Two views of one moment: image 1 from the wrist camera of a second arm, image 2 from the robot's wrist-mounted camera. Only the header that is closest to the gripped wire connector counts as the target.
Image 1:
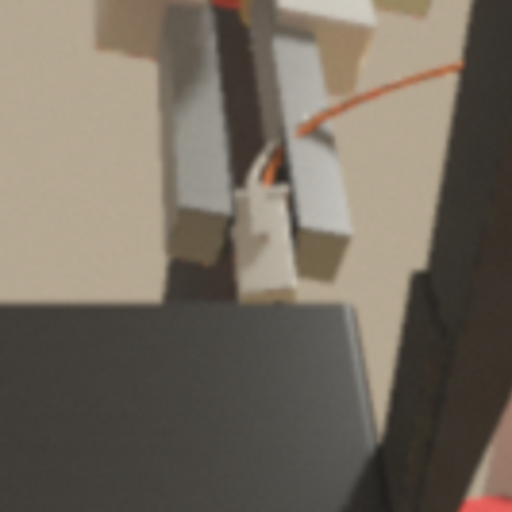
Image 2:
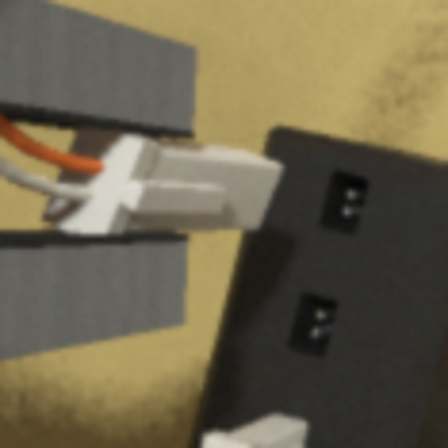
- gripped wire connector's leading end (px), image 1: [268, 304]
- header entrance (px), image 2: [344, 203]

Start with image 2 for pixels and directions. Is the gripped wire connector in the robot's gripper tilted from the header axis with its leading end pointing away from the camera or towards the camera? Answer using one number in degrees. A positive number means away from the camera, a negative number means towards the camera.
0

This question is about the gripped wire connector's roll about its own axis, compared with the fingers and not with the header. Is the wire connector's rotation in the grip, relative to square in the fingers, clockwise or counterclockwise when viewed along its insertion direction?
Clockwise

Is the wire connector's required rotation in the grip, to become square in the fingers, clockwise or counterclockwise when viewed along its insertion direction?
Counterclockwise
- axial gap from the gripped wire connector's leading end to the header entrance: 21 mm
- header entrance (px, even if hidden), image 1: [275, 394]
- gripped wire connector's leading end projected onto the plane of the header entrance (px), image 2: [334, 195]
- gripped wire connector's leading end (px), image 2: [250, 190]

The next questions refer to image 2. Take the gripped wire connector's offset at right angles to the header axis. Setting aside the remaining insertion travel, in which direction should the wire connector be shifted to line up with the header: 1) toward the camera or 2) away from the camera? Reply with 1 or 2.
1

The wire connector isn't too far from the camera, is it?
Yes, it is.
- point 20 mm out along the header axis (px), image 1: [264, 298]
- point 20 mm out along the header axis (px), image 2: [265, 199]
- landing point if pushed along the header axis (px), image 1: [280, 403]
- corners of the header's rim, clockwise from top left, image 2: [332, 168], [370, 178], [355, 237], [317, 227]

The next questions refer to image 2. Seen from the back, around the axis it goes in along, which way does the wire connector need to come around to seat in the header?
Counterclockwise

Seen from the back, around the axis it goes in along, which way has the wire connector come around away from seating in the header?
Clockwise
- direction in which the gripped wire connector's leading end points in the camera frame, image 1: [0.00, 0.76, -0.64]
